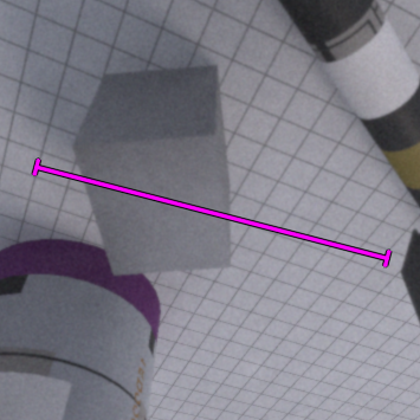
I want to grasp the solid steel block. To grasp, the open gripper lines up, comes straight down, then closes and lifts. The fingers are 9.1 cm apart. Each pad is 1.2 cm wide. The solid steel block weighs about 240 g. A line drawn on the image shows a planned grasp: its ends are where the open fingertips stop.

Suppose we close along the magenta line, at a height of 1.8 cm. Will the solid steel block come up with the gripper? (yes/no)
yes
